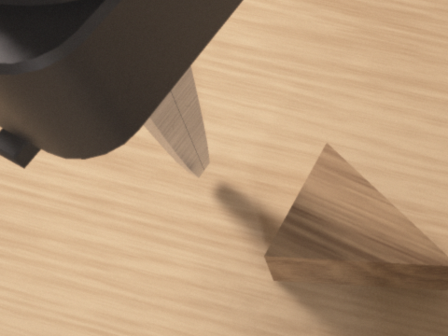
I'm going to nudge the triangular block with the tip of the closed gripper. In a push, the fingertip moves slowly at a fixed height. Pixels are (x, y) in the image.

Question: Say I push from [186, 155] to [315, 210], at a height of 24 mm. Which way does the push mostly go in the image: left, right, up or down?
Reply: right

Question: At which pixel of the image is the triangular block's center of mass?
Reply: [349, 234]

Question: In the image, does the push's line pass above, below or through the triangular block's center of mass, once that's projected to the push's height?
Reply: Through it

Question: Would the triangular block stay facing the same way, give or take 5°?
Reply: Yes
